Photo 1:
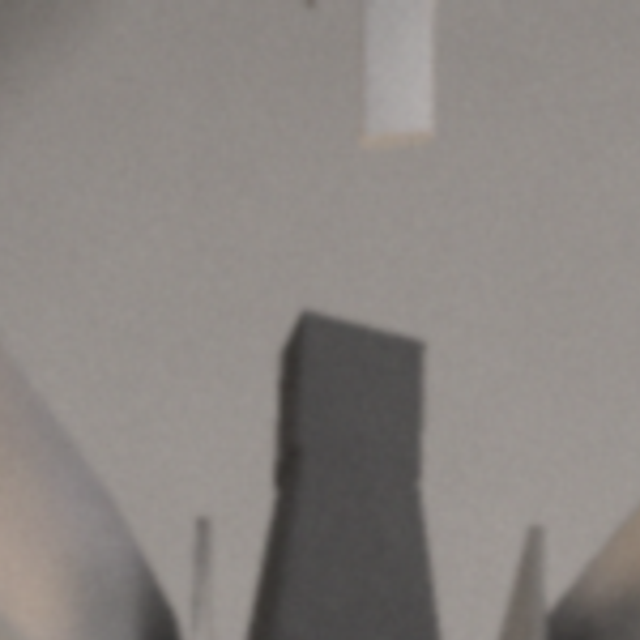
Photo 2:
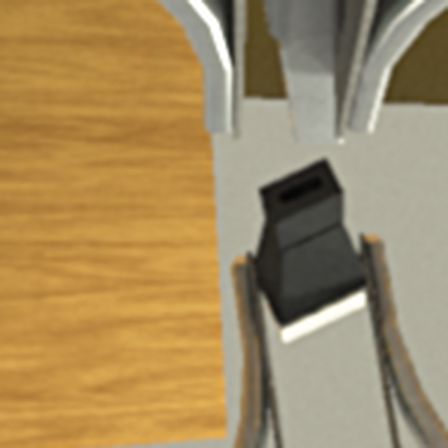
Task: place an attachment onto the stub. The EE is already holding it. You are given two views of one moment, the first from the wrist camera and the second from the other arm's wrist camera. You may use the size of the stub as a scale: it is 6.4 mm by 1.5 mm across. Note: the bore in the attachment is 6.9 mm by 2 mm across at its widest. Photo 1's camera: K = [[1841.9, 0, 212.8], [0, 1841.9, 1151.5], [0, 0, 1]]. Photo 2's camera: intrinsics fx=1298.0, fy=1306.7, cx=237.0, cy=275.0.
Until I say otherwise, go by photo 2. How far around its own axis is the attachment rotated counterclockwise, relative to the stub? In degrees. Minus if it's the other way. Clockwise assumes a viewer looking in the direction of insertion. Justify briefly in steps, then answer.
Across its leading end, its midline runs from [266, 206] to [335, 173]
Matched to the stub, that would run from [262, 191] to [339, 188]
So it's rolled about 24° clockwise
Final answer: -24

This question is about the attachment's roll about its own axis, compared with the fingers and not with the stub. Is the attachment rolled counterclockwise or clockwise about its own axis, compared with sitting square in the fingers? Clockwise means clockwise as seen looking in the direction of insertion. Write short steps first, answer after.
Across its leading end, its midline runs from [266, 206] to [335, 173]
Square in the fingers, that would run from [263, 196] to [338, 183]
So it's rolled about 17° clockwise
Final answer: clockwise

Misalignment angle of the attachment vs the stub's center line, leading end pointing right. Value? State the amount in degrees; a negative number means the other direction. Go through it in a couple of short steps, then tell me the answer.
Leading end at [300, 189]
50 mm back along its center line: [311, 280]
If it were straight, that would be at [316, 280]
The difference has a component of 5.3 px left
At about 5.54 px/mm, that's 5.3 / 5.54 = 1.0 mm
Its back end leans asin(1.0 / 50) = 1° that way, so its leading end points right
Final answer: 1

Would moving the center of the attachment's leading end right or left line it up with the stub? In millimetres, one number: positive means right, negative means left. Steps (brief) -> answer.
Leading end at [300, 189], stub at [319, 139]
Gap along the axis ≈ 20.8 mm
Pushed straight on, it lands at [291, 136]
Its miss has a component of 27.1 px left
Scale that way ≈ 7.82 px/mm
Offset = 27.1 / 7.82 = 3.5 mm
Final answer: 3.5

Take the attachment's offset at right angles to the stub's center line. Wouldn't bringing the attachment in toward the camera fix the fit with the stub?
Yes
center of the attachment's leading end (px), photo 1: [352, 346]
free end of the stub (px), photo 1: [396, 139]
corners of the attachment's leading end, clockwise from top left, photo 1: [302, 305], [427, 338], [399, 385], [278, 354]
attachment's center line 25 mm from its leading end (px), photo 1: [342, 608]
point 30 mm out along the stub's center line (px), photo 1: [393, 433]
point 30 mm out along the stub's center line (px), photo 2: [327, 211]
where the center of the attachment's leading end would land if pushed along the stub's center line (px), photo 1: [355, 146]
